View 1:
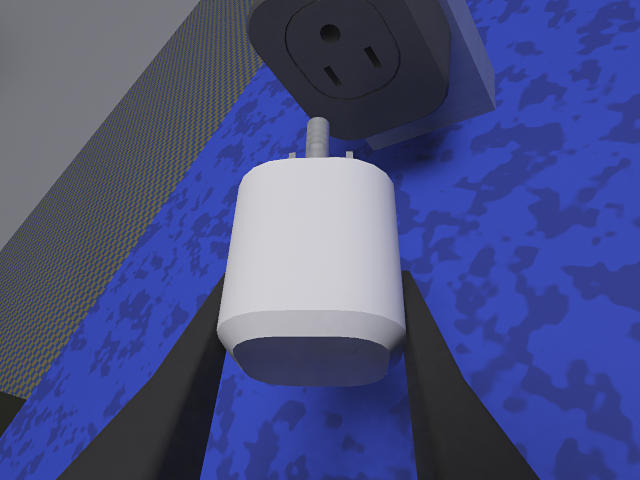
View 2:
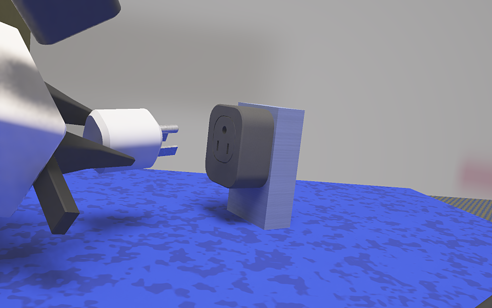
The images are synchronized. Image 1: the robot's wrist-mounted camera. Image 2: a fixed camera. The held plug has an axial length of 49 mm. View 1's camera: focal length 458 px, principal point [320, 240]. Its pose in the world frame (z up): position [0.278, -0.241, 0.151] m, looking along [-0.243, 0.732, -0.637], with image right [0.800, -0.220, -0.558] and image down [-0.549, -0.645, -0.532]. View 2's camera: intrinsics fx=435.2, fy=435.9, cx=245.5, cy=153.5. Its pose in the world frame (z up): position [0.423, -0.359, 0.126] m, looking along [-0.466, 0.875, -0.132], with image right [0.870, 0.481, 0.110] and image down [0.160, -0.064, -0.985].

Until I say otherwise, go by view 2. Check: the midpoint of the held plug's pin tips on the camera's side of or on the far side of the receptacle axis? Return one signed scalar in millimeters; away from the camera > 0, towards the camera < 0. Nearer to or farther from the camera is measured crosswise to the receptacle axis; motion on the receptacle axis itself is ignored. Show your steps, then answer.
View 2: tip at [174, 136], receptacle at [223, 139]
View 1: tip at [320, 144], receptacle at [342, 52]
Let g be the gap along the axis, d the offset away from view 2's camera, and s the offset downward in view 2
s ≈ -0.4 mm
In view 2 it looks 29.2 mm out along the axis: 0.86 g + 0.51 d = 29.2
In view 1 it looks 0.2 mm across the axis (right is positive): -0.62 d + 0.78 s = 0.2
Solving: g = 34.4 mm, d = -0.8 mm
Answer: -0.8
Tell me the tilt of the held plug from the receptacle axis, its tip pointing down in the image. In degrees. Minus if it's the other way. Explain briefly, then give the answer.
Tip at [174, 136]
30 mm back along its center line: [126, 139]
If it were straight, that would be at [123, 134]
The difference has a component of 5.4 px down in the image
At about 1.82 px/mm, that's 5.4 / 1.82 = 3.0 mm
Its tail end leans asin(3.0 / 30) = 6° that way, so its tip points up in the image
Answer: -6
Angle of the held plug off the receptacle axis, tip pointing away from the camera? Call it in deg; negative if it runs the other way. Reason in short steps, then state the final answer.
Tip at [174, 136]
30 mm back along its center line: [126, 139]
If it were straight, that would be at [123, 134]
The difference has a component of 2.1 px towards the camera
At about 0.59 px/mm, that's 2.1 / 0.59 = 3.6 mm
Its tail end leans asin(3.6 / 30) = 7° that way, so its tip points away from the camera
Answer: 7
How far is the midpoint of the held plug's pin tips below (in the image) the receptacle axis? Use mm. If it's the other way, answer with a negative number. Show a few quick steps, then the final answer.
Tip at [174, 136], receptacle at [223, 139]
Gap along the axis ≈ 34.5 mm
Pushed straight in, it lands at [224, 138]
Its miss has a component of 0.7 px up in the image
Scale that way ≈ 1.58 px/mm
Offset = 0.7 / 1.58 = 0.4 mm
Answer: -0.4
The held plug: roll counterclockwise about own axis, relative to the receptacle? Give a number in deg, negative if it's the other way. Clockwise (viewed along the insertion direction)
-31
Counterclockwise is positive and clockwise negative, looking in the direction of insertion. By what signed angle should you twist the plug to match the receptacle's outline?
+31°
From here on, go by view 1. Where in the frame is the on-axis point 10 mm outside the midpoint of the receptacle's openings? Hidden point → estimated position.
[336, 76]
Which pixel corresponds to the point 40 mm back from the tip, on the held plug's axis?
[314, 312]
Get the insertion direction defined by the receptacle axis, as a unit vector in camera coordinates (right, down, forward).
[0.18, -0.83, 0.53]
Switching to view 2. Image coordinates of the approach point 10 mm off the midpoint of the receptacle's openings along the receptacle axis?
[209, 138]
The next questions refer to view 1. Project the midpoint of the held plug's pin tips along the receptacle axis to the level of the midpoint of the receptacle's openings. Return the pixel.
[343, 49]
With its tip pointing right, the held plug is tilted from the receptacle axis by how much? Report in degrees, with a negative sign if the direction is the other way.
-9
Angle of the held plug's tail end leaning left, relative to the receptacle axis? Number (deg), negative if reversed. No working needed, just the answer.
-9
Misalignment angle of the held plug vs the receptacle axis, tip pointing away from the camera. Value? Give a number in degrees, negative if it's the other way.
2
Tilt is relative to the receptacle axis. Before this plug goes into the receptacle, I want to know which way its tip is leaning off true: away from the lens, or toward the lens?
Away from the lens
